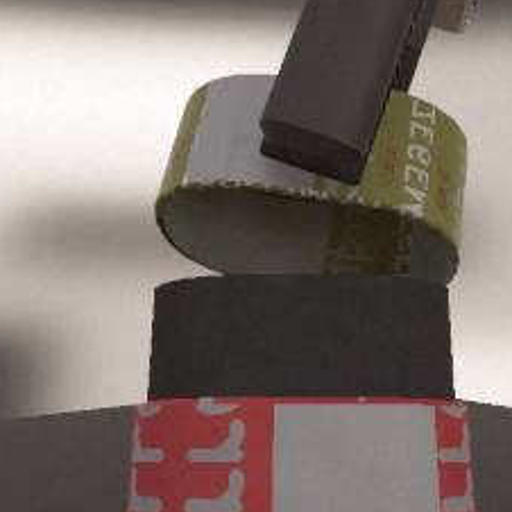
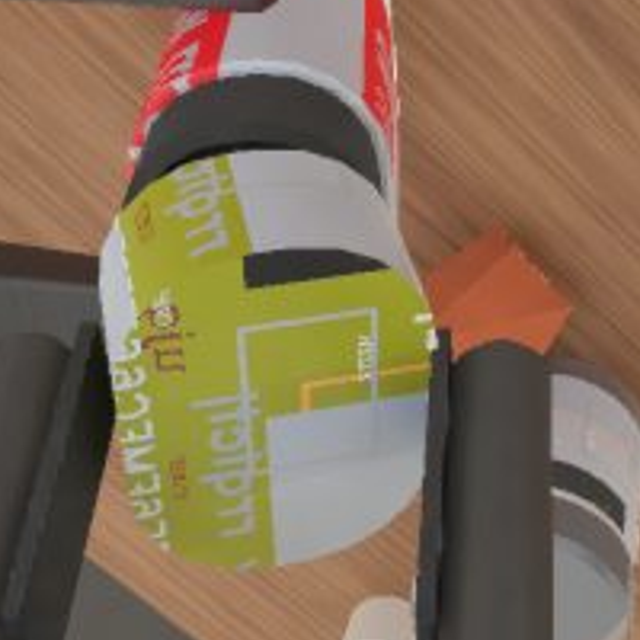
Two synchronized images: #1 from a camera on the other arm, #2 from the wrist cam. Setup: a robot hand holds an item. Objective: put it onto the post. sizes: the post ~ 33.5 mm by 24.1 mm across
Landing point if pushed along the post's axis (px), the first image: (303, 295)
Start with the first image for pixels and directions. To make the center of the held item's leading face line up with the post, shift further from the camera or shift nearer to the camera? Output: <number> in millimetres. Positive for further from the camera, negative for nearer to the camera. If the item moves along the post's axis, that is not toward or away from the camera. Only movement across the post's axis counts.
0.0
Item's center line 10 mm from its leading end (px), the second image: (274, 383)
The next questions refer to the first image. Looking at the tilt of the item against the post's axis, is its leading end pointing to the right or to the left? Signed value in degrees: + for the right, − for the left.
-10
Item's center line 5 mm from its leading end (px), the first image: (310, 209)
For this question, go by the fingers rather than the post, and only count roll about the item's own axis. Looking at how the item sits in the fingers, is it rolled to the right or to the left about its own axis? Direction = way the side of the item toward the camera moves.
Left
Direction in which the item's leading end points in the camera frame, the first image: [-0.18, 0.81, -0.57]
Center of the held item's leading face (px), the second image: (255, 314)
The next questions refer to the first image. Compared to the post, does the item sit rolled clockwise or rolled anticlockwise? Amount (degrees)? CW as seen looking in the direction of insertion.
4° clockwise
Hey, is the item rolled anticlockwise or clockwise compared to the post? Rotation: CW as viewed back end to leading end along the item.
Clockwise
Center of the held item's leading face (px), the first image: (303, 247)
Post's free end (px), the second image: (259, 282)
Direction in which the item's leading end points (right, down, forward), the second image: [-0.31, -0.58, 0.75]
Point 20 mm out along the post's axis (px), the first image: (301, 132)
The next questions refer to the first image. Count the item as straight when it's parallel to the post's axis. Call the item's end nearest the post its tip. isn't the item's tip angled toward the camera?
yes
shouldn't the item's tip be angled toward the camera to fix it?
no
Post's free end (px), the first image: (301, 295)
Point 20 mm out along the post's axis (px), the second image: (242, 396)
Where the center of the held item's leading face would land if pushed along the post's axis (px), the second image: (260, 285)
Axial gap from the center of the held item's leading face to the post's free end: 5.6 mm
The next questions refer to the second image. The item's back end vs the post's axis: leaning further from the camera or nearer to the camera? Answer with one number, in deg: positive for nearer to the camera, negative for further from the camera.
-7
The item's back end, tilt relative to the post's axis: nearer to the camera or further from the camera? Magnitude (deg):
7° further
